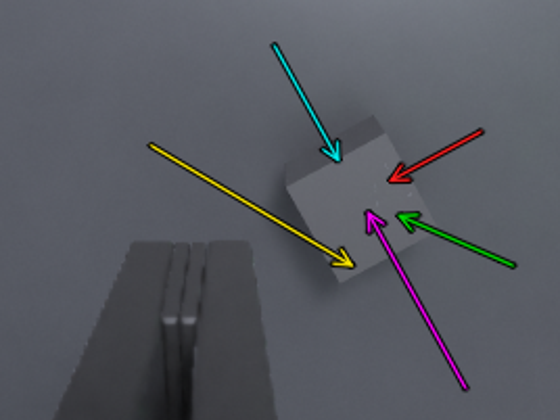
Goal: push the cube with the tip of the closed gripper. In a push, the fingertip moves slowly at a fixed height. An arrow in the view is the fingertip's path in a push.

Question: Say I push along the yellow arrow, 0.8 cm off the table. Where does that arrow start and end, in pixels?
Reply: From [150, 145] to [351, 265]

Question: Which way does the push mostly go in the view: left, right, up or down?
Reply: right

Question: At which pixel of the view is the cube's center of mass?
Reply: [357, 194]

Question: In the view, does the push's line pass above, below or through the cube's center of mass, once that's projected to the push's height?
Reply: Below it

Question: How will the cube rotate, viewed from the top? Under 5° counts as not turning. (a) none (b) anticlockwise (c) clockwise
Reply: b
